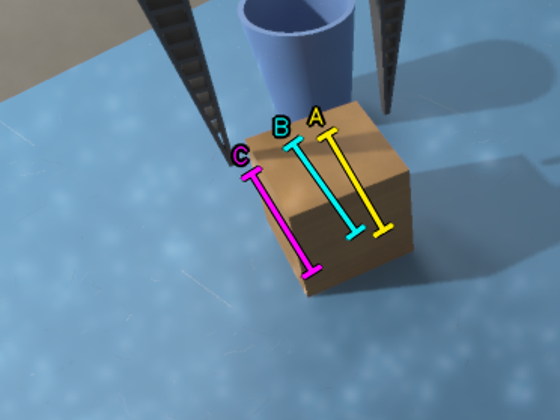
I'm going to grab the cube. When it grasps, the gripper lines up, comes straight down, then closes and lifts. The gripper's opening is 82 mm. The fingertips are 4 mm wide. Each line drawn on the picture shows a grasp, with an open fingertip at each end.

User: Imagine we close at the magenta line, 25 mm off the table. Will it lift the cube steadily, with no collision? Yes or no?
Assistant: Yes
